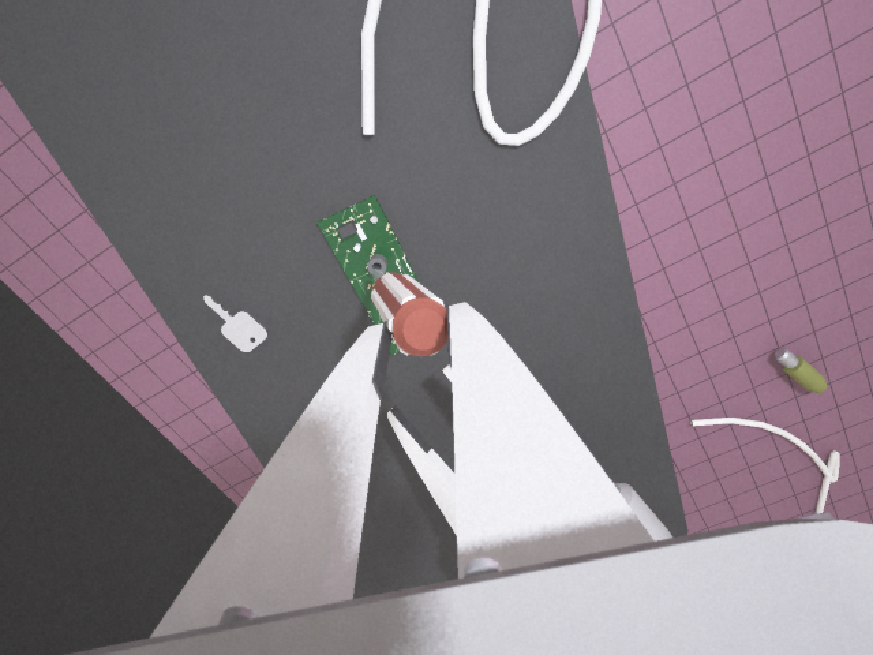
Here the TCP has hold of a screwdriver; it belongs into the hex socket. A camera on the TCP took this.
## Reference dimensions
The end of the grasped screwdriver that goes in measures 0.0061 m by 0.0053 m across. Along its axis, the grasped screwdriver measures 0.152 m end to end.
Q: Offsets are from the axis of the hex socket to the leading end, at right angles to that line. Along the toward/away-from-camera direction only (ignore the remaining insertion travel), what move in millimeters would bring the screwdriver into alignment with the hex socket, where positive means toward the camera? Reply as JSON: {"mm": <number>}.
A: {"mm": -3.3}
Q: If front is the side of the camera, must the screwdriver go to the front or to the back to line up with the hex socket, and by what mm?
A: To the back, 3.3 mm.
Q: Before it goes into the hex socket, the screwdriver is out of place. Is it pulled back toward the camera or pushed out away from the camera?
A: Pulled back
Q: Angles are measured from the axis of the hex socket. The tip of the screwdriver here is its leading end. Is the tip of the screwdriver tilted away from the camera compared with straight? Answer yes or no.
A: yes
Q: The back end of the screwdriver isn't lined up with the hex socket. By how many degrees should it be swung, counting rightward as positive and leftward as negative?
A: -7°
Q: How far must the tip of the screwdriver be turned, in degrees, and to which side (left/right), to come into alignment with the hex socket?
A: 7 degrees, right
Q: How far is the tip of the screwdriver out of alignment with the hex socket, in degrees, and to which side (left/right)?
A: 7 degrees, left
